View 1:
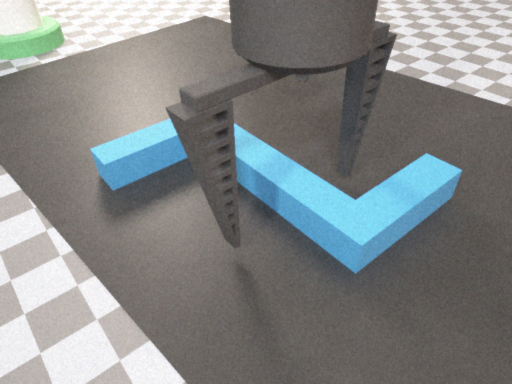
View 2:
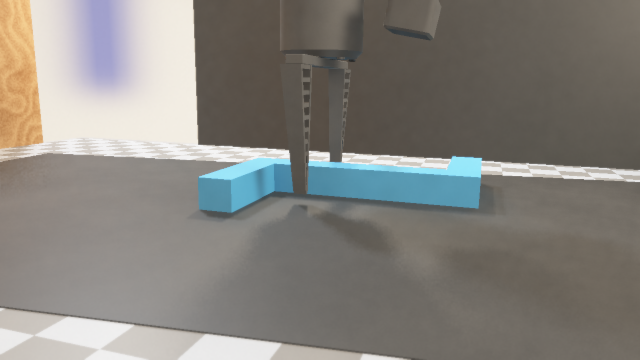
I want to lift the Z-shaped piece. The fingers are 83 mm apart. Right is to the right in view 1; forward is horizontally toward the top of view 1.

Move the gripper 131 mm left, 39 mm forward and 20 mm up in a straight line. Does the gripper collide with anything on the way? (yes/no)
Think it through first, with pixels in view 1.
Path of the gripper's tip: [293, 204] to [76, 143]
Height above the table: 7 mm to 26 mm
After 46 mm, a finger hits the Z-shaped piece at [265, 143].
Answer: yes
